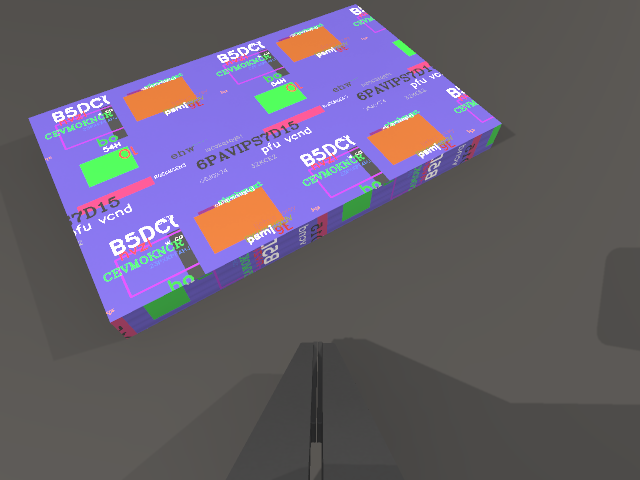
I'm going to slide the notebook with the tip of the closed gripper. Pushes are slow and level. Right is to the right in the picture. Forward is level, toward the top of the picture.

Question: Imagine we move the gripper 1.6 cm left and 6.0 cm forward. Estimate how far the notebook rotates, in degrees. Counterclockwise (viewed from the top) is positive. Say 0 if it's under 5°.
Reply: 0

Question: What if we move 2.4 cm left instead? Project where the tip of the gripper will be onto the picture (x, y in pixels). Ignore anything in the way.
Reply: [232, 349]

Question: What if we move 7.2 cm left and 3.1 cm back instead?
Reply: [18, 474]

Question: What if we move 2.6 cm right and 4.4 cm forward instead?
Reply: [394, 220]

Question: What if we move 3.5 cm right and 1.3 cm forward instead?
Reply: [436, 307]
